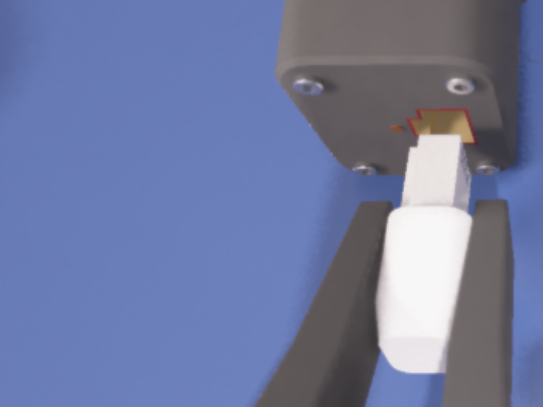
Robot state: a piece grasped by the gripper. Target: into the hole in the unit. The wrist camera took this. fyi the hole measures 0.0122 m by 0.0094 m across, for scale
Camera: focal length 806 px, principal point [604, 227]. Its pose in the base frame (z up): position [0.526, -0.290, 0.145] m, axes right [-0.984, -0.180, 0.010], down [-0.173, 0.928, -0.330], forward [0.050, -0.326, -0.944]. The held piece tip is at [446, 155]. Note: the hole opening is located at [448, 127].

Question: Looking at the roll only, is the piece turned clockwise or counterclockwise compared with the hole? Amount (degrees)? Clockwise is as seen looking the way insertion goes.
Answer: Counterclockwise, 1°
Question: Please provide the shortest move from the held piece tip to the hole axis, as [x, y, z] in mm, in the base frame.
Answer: [0.0, 0.0, 0.0]
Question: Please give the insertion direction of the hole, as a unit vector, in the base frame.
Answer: [0.19, -0.98, 0.00]
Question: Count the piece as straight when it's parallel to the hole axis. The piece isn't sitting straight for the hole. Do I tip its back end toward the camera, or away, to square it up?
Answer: Away
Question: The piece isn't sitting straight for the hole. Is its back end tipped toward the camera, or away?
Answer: Toward
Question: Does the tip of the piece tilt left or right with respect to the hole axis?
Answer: Right
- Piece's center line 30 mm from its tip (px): [426, 319]
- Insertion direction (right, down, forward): [-0.01, -0.94, 0.33]
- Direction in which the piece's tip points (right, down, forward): [0.00, -0.85, 0.53]
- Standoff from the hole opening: 5.2 mm
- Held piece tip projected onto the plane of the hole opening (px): [448, 127]
